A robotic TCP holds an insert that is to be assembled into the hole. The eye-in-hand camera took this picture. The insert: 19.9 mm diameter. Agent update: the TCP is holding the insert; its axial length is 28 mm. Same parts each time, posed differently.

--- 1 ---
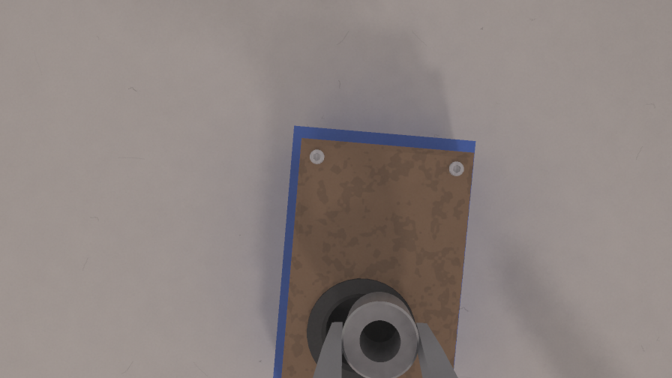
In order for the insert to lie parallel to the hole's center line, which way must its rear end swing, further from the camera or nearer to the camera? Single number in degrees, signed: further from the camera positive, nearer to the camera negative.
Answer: +8
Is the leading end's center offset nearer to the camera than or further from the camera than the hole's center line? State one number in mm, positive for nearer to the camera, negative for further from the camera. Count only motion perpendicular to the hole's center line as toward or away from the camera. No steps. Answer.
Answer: +2.6
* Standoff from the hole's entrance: 1.6 mm

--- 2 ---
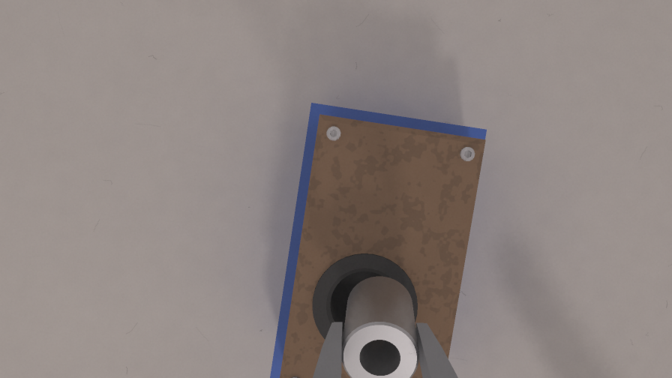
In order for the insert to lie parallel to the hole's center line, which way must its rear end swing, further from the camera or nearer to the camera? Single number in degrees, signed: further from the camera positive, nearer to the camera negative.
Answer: -11
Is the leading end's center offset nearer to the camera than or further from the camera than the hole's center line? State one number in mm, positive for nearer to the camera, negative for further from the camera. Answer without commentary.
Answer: +1.8
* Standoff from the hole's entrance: 8.5 mm

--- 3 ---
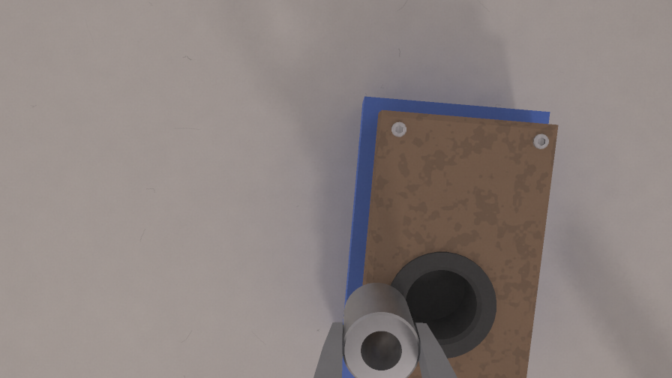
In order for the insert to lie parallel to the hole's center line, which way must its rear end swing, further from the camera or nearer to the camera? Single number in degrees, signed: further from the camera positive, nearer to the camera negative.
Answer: 0
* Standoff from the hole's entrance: 3.2 mm

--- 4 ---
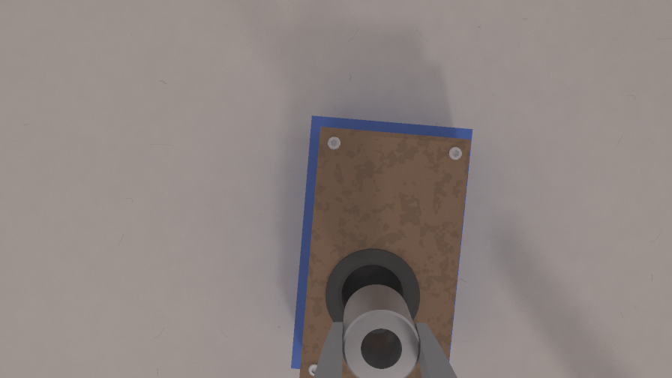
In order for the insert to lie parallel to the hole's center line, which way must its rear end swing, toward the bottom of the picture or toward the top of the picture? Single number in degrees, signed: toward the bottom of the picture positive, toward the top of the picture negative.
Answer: 0
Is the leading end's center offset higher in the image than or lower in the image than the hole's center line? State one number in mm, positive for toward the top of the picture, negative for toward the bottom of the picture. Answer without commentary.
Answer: +0.9
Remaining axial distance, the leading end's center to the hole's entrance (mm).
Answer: Unclear when looking along the axis: about 19 to 40 mm. A side view would help.

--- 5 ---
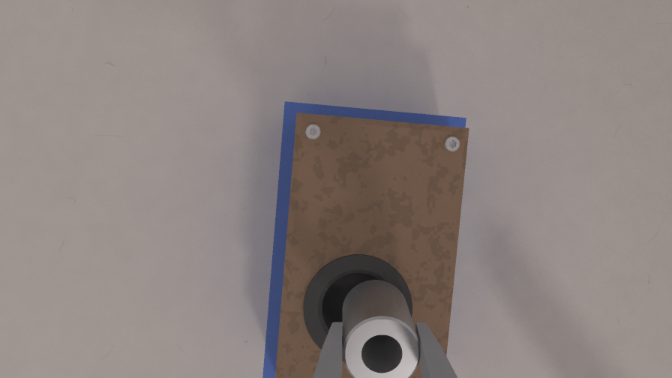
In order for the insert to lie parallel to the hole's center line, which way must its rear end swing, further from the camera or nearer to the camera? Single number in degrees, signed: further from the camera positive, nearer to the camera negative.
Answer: -5
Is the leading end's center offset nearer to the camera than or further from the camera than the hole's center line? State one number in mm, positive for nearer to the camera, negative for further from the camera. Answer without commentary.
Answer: -1.7
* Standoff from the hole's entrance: 1.9 mm

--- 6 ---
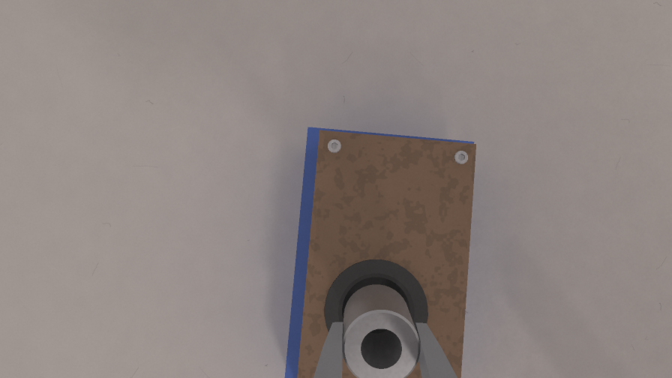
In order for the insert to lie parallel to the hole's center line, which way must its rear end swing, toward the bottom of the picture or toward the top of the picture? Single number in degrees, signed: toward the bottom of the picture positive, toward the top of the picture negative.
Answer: -8
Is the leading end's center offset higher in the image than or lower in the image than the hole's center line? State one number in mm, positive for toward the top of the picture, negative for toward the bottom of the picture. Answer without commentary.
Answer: +0.1
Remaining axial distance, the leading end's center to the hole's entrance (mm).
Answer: Unclear when looking along the axis: about 3 to 22 mm. A side view would help.
